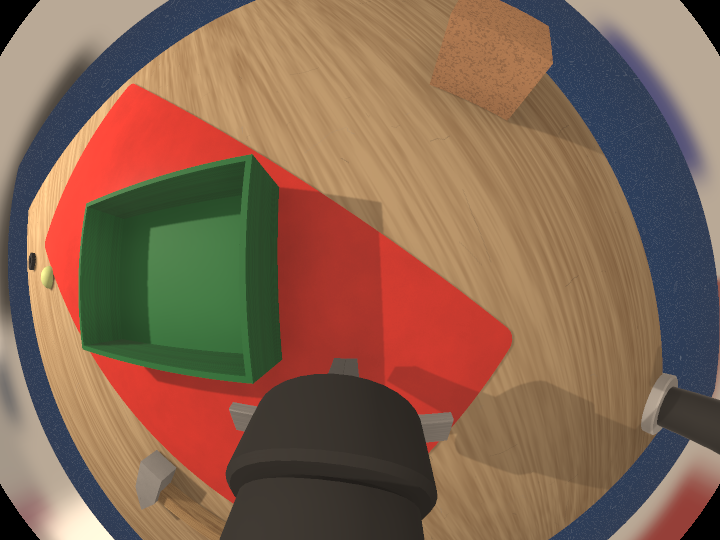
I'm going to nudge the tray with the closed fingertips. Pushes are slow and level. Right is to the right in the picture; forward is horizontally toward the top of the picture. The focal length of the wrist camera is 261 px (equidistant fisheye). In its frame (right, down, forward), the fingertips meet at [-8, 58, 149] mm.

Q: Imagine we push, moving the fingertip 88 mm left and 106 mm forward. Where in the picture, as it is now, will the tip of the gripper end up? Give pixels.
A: [220, 200]

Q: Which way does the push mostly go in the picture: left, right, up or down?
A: up

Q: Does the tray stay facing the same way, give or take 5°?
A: No
